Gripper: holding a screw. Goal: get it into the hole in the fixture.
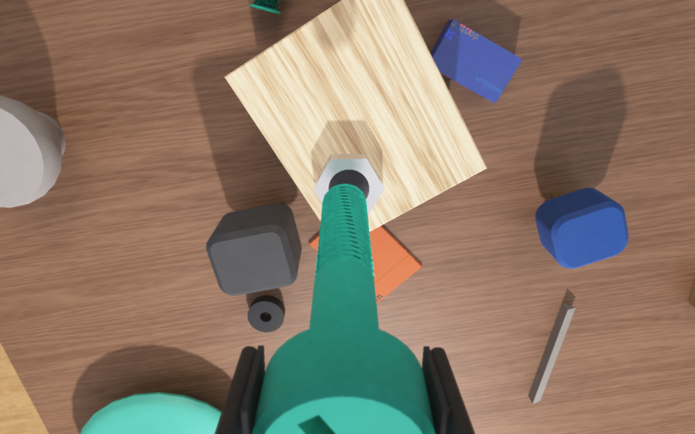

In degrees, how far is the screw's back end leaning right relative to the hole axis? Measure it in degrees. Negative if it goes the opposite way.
-1

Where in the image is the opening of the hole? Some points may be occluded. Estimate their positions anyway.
(348,189)

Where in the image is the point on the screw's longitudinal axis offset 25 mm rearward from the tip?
(344,236)

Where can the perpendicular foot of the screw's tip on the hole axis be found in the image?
(349,210)

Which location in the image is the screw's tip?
(344,203)

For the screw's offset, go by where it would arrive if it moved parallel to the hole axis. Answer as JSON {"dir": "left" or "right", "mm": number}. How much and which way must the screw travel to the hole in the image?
{"dir": "right", "mm": 2}

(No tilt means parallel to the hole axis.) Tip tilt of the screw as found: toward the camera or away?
As found, the tip is tilted 3° toward the camera.

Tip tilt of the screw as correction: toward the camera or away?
As correction, the tip should be tilted 3° away from the camera.

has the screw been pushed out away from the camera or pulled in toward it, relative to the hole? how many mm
pulled in toward the camera, 3 mm

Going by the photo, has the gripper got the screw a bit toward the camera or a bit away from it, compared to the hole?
A bit toward the camera, 3 mm.

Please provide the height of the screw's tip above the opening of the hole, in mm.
24

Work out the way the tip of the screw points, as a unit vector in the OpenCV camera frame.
[0.00, -0.43, 0.90]

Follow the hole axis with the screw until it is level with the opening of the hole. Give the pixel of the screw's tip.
(344,183)
